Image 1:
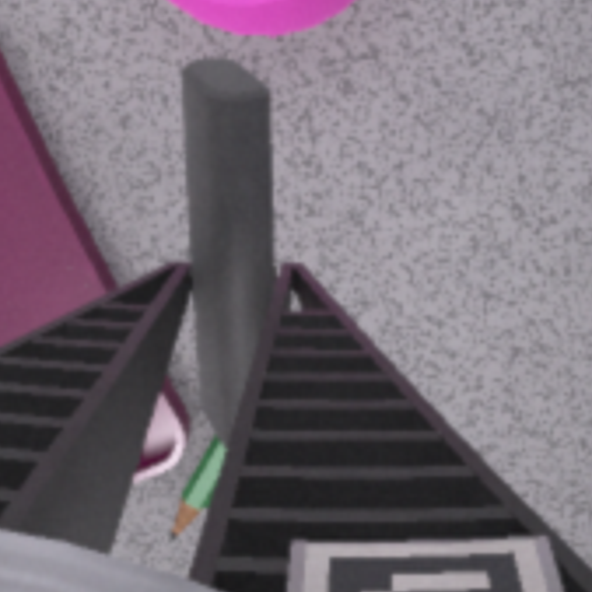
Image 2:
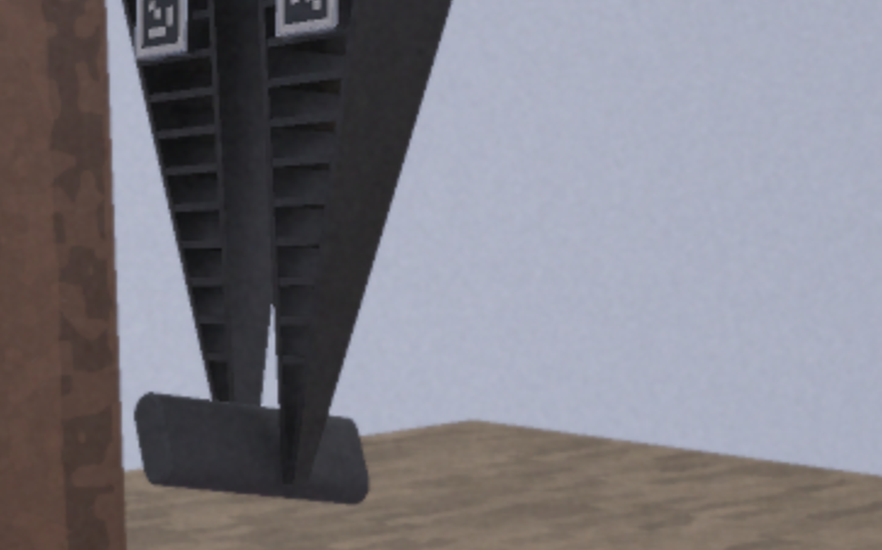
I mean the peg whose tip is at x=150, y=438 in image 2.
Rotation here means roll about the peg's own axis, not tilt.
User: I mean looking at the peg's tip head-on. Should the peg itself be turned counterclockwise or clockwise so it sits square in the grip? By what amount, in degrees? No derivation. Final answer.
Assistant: Clockwise, 24°
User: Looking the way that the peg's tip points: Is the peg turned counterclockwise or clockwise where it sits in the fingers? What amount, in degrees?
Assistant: Clockwise, 24°
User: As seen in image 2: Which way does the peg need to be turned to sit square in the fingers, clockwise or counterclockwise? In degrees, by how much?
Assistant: Clockwise, 24°
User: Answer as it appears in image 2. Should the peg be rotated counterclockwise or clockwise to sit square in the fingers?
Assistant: Clockwise
